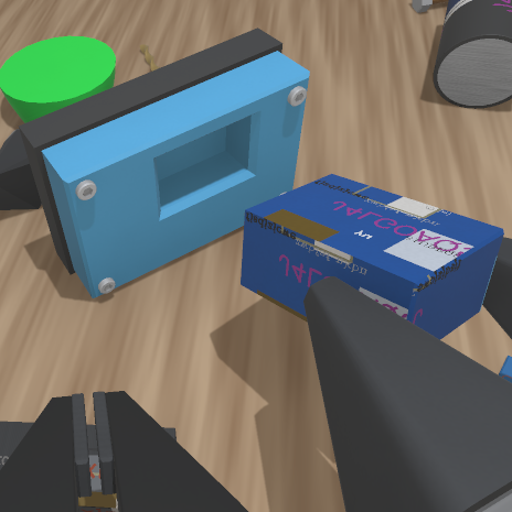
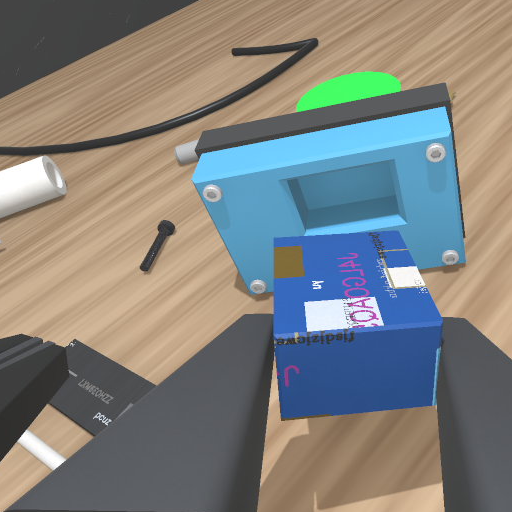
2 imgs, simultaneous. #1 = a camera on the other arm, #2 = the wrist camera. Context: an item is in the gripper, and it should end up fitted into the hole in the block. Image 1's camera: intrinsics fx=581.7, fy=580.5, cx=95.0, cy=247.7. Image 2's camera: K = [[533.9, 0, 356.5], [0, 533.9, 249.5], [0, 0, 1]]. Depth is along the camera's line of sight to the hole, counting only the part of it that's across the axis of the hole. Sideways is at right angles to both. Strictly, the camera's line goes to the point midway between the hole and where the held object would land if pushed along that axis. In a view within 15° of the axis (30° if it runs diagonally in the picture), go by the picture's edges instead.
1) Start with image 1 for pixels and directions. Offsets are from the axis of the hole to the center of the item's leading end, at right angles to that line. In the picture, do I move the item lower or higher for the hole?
Move it lower in the picture.

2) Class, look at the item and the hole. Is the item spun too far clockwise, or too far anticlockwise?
clockwise

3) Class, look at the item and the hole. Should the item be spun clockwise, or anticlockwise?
anticlockwise

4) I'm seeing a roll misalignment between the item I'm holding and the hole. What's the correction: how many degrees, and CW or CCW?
13° CCW

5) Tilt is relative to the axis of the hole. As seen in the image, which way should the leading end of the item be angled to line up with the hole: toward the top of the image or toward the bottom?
top

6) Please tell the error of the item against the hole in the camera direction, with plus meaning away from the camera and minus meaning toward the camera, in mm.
-4 mm

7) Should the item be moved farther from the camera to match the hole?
Yes
